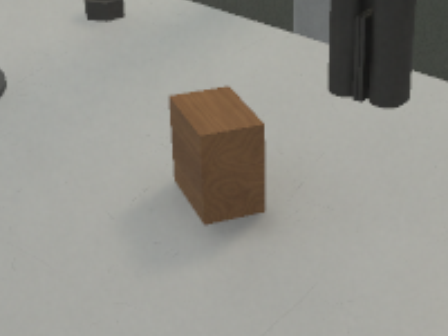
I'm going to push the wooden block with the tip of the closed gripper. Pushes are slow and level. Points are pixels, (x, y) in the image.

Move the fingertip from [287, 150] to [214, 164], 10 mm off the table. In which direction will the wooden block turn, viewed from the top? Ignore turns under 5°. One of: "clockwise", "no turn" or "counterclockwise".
counterclockwise
